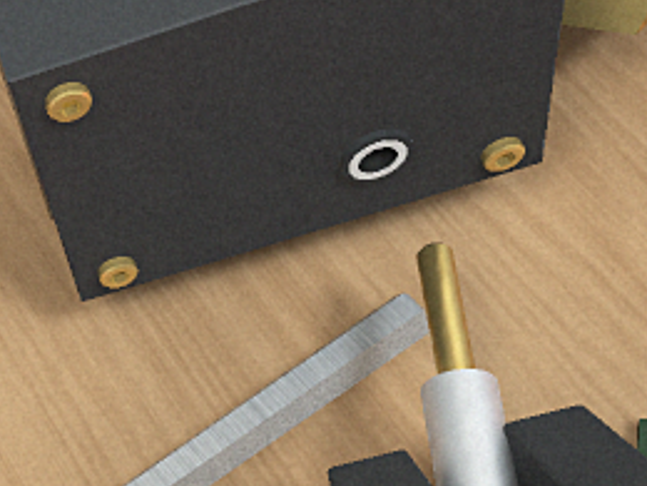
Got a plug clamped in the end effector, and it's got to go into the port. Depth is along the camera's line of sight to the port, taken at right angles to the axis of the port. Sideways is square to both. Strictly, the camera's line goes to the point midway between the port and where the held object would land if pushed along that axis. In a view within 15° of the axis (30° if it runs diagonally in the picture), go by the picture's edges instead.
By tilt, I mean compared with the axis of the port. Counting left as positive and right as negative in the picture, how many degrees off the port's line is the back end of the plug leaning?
11.3°
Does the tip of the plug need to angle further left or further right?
Further left
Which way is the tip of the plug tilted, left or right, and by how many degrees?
Right, 11.3 degrees
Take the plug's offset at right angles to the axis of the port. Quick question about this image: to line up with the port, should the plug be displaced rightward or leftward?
It should be displaced leftward.
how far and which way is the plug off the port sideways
1.5 mm right
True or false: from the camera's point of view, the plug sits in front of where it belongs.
False
